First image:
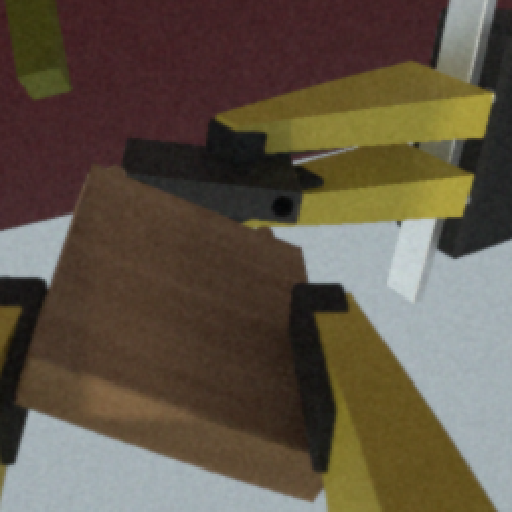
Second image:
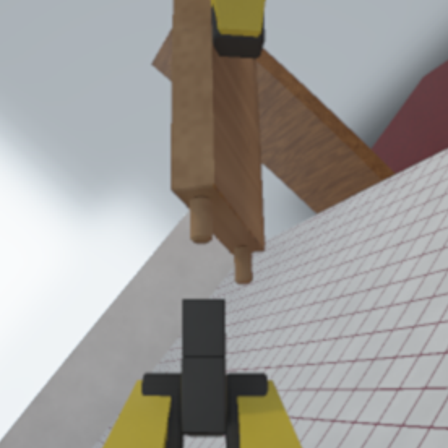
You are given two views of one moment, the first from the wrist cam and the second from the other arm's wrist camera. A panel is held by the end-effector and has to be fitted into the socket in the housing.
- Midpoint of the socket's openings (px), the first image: [210, 198]
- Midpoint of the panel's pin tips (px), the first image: [191, 204]
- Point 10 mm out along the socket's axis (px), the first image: [211, 217]
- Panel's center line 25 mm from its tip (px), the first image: [188, 263]
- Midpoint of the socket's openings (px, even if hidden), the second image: [205, 320]
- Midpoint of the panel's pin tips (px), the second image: [224, 264]
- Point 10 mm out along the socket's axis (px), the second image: [205, 273]
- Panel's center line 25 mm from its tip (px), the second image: [222, 161]
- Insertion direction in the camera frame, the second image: [0.00, 0.97, -0.24]
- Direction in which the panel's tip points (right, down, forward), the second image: [0.02, 0.97, -0.25]
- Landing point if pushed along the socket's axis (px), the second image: [225, 324]
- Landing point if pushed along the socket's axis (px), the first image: [191, 179]

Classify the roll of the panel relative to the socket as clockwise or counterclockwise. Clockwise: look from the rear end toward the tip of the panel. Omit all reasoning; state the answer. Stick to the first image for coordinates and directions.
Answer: Clockwise

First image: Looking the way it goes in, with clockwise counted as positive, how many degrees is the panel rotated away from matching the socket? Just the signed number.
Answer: +16.7

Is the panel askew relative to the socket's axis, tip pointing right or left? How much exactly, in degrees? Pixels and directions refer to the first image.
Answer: 1.2° right

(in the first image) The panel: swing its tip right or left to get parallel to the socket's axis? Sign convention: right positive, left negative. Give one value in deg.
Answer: -1.2

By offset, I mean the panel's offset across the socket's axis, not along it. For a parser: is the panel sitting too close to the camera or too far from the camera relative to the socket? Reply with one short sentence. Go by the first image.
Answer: It is too close to the camera.

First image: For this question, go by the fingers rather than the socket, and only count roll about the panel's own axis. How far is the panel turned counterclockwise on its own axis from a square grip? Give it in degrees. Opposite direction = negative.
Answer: -22.5

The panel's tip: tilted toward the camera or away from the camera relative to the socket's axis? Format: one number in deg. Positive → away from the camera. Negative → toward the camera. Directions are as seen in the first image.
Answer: -0.8

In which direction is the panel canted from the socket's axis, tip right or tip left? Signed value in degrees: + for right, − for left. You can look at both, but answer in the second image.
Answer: +1.0

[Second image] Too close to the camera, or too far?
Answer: Too far.

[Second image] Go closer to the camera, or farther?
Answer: Closer.
